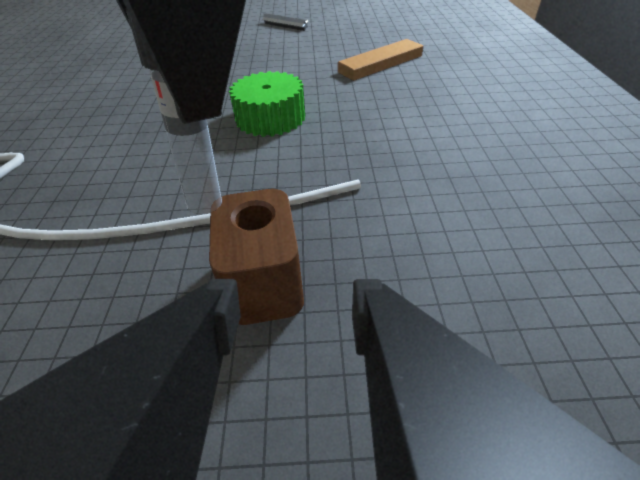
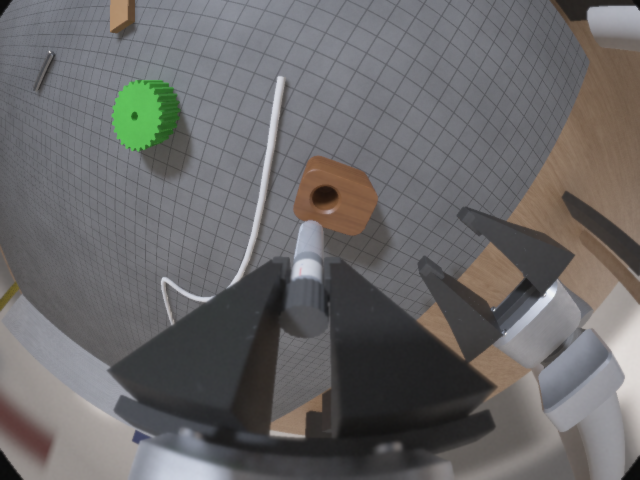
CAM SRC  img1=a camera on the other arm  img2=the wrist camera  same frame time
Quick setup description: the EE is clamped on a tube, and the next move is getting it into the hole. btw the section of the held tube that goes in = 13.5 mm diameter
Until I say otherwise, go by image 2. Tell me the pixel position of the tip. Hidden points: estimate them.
(311, 230)

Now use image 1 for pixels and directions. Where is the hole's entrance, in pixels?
(253, 214)

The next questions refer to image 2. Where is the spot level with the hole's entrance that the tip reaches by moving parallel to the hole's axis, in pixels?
(311, 224)

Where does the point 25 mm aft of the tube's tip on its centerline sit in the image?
(309, 253)

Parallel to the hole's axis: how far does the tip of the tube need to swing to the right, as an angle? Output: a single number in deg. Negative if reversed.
0

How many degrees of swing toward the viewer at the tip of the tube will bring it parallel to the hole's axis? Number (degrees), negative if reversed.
4

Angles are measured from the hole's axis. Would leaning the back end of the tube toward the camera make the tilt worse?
Yes

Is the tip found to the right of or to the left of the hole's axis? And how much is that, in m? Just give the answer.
0.0071 m left

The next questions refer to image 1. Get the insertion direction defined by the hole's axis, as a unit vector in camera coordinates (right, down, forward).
[0.04, 0.69, 0.72]

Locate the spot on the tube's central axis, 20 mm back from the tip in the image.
(194, 160)

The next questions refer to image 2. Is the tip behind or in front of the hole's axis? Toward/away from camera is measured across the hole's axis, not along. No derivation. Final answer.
Behind

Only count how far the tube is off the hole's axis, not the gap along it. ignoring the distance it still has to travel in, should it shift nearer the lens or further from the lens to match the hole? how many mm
nearer the lens, 16.4 mm

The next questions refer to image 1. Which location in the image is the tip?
(204, 204)

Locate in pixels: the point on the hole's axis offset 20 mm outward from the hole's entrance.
(244, 174)

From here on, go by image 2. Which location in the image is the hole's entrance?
(325, 199)

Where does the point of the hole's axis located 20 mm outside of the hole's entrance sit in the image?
(325, 215)

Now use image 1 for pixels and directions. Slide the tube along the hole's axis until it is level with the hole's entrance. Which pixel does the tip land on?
(209, 217)
